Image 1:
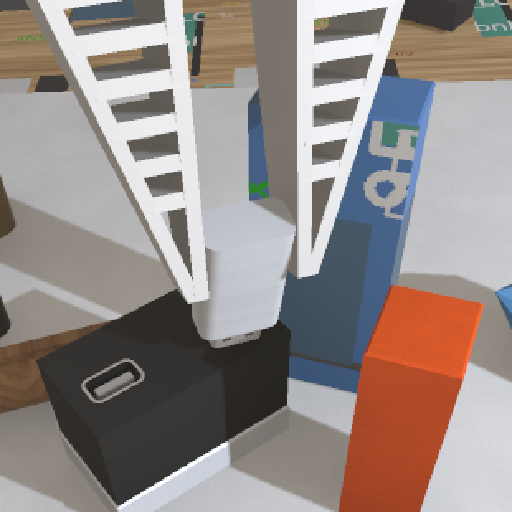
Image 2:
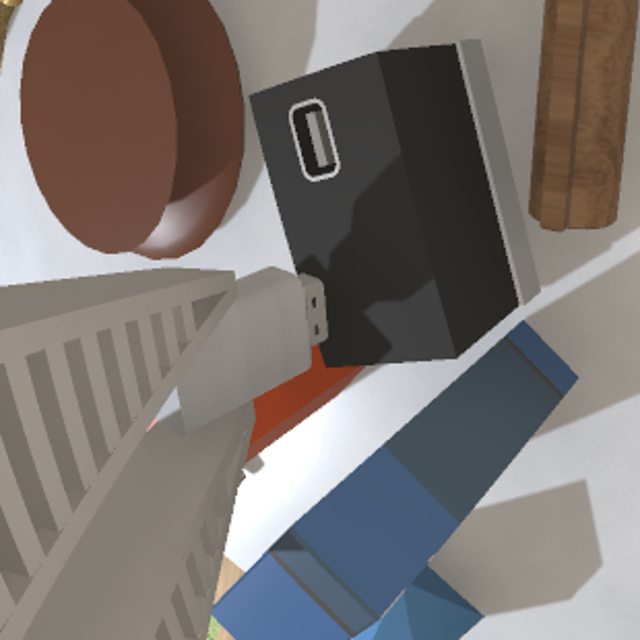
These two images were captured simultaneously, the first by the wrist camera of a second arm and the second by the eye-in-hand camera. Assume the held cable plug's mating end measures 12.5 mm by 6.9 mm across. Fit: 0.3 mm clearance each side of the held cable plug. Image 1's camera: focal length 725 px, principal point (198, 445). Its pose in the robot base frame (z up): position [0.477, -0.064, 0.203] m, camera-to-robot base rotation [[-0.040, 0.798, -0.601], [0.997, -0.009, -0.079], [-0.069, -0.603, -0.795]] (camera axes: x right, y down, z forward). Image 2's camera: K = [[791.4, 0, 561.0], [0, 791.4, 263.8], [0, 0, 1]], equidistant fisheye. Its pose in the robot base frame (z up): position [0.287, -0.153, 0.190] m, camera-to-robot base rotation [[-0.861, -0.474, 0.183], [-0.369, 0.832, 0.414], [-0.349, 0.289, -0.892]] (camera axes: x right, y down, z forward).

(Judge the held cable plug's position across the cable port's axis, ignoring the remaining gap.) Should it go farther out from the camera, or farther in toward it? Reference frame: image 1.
Farther in toward the camera, 7 mm.
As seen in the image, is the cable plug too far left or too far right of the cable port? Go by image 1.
Too far right
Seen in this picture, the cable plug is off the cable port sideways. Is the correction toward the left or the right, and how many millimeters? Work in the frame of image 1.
Toward the left, 30 mm
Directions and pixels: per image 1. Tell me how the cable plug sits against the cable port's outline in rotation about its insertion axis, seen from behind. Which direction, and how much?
Clockwise, 18 degrees
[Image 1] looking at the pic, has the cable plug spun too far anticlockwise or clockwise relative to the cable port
clockwise
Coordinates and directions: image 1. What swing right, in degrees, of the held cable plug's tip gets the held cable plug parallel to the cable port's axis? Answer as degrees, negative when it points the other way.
4
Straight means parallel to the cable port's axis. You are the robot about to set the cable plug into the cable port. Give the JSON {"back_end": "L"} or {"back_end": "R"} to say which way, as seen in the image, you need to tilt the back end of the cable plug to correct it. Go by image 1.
{"back_end": "L"}
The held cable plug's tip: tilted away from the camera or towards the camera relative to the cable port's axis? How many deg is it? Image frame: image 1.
Away, 10 degrees
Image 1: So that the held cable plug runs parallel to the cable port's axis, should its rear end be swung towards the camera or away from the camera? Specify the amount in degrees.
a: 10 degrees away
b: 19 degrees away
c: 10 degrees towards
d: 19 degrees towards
a
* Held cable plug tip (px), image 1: (232, 333)
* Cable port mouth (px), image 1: (113, 380)
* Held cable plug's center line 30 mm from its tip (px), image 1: (242, 243)
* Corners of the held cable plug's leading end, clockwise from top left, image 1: (203, 327), (252, 316), (261, 338), (212, 350)
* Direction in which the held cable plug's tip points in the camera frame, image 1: [-0.03, 0.47, 0.88]
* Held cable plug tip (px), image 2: (314, 306)
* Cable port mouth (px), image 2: (313, 140)
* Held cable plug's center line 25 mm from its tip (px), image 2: (208, 355)
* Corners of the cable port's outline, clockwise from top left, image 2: (290, 110), (320, 100), (338, 171), (307, 178)
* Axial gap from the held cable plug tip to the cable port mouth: 3 mm
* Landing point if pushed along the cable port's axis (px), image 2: (325, 300)
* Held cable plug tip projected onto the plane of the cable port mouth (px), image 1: (233, 343)
